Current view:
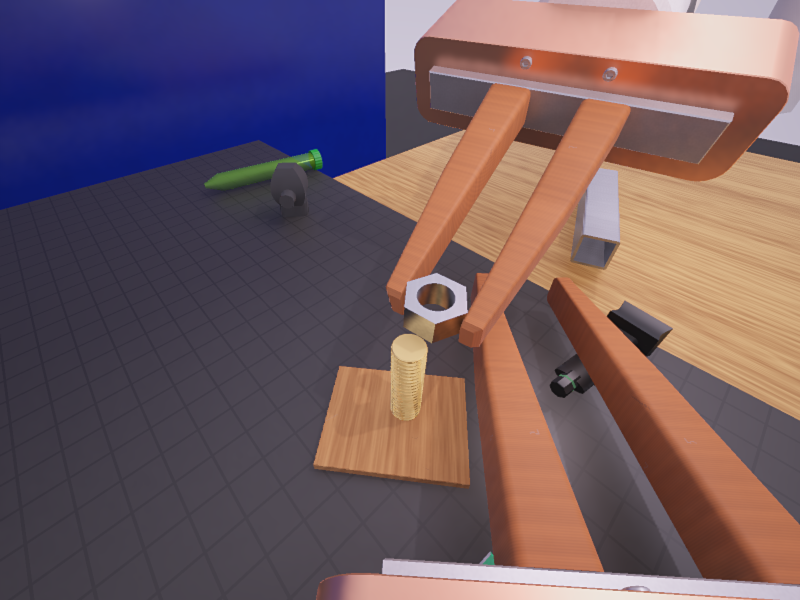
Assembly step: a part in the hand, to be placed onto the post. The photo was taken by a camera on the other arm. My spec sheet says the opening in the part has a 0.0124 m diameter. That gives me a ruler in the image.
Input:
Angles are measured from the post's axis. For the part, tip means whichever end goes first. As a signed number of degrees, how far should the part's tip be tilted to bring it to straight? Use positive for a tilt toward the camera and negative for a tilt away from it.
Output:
+3°
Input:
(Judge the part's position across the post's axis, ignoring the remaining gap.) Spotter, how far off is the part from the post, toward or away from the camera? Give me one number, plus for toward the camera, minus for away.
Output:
-12 mm
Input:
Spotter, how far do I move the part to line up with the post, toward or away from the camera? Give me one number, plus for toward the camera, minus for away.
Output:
+12 mm
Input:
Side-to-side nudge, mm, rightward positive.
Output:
-7 mm
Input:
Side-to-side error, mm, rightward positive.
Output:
7 mm
